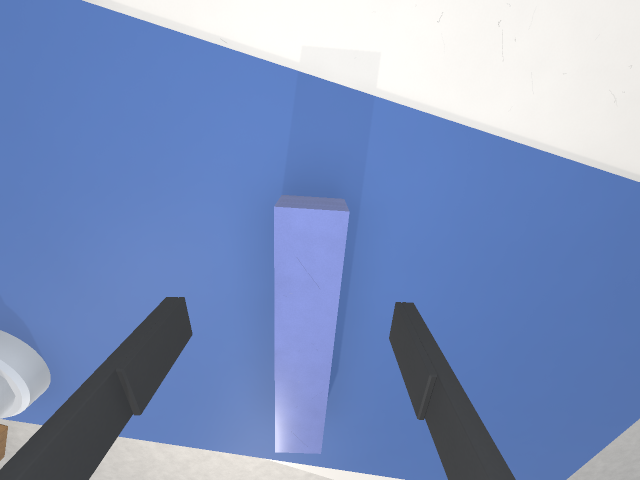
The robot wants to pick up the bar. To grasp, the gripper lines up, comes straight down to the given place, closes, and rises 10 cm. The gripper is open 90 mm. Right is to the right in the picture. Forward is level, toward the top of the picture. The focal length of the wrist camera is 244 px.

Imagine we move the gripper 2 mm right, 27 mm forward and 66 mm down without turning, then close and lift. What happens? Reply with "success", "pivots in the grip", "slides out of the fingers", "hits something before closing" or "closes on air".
success

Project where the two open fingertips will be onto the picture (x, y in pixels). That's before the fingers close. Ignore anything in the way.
[234, 214] and [371, 218]

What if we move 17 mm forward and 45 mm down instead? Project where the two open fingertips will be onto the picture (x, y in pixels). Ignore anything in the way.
[221, 241] and [373, 245]

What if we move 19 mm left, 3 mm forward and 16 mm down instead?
[164, 290] and [345, 294]

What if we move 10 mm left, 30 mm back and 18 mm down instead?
[199, 337] and [359, 340]

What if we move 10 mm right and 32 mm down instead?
[234, 278] and [393, 282]

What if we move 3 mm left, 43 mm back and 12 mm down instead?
[209, 363] and [371, 366]

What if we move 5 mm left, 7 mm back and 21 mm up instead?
[151, 369] and [390, 373]

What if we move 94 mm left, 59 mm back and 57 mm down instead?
[117, 328] and [238, 331]

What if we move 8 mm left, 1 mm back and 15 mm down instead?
[188, 296] and [367, 300]
